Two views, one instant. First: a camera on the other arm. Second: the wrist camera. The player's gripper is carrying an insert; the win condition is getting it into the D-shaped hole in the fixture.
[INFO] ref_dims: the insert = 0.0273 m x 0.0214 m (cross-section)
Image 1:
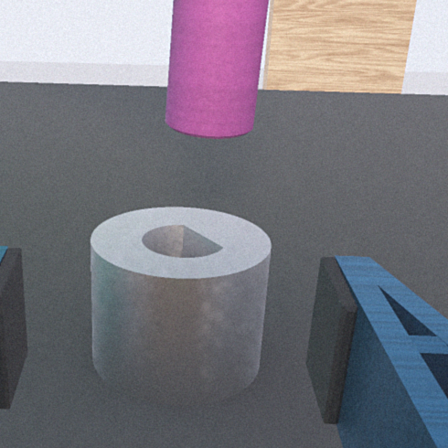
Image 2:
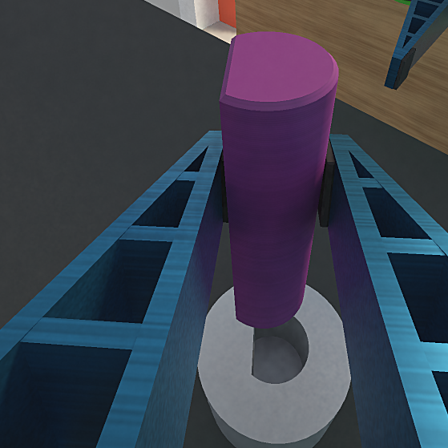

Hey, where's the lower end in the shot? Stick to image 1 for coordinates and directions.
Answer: (209, 125)
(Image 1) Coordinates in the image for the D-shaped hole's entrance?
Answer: (183, 240)
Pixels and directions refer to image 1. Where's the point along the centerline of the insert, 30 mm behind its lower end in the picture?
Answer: (219, 24)
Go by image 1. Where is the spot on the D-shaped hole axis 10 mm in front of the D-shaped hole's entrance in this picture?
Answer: (184, 212)
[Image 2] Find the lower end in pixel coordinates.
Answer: (262, 288)
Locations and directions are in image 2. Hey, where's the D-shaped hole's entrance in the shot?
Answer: (273, 343)
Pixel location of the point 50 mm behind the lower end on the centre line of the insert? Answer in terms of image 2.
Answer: (264, 187)
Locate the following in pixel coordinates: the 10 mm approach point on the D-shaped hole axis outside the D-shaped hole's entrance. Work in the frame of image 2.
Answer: (274, 334)
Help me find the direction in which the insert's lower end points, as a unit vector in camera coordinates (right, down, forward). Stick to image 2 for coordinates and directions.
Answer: [0.02, 0.74, 0.67]
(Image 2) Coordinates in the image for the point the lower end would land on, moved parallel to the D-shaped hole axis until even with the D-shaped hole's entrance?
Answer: (261, 331)
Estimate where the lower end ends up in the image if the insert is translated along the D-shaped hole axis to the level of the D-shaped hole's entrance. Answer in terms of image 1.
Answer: (202, 242)
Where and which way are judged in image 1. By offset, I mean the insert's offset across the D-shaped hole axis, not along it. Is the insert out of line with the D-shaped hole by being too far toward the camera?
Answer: Yes
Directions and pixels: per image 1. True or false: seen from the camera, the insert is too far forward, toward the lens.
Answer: True
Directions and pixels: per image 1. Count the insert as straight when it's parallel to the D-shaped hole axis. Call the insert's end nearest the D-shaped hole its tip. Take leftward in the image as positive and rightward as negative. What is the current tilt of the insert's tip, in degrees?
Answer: 2°
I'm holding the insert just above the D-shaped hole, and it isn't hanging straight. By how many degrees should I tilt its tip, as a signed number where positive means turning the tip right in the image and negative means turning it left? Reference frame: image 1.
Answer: 2°
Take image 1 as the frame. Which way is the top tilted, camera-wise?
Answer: Toward the camera.
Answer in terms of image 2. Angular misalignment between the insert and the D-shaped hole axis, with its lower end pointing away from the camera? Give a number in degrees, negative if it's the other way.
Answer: -4
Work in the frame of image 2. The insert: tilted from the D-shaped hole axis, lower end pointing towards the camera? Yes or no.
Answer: Yes
